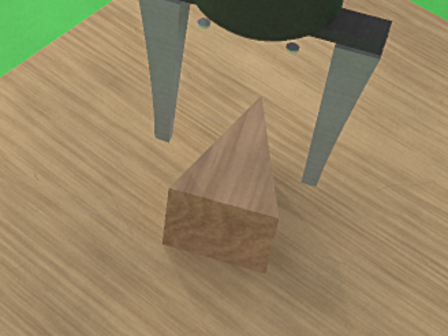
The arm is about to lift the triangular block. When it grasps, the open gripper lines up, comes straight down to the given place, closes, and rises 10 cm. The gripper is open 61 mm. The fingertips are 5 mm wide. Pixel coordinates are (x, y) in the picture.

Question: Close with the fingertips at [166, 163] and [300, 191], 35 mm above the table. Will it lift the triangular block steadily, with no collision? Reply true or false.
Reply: true
